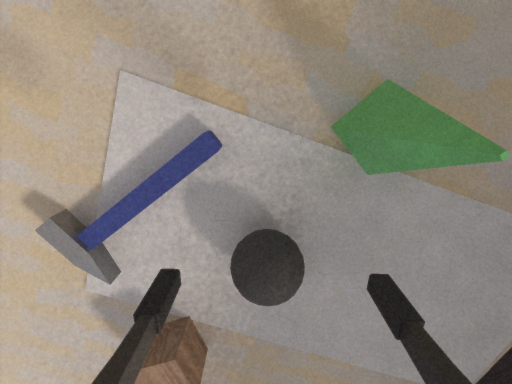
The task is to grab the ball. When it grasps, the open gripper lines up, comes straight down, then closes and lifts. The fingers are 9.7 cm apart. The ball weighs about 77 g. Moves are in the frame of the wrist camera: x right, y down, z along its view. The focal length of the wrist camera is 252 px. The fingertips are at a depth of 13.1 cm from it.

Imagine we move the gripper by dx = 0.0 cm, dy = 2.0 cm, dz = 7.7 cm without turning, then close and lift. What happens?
It's held firmly, and lifts cleanly.

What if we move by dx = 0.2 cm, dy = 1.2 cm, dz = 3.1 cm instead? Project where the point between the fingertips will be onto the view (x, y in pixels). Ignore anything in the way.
[273, 281]

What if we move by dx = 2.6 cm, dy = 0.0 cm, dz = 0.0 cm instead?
[324, 279]

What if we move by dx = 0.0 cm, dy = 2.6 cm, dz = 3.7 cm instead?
[270, 299]

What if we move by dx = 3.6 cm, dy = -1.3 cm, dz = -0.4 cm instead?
[346, 255]
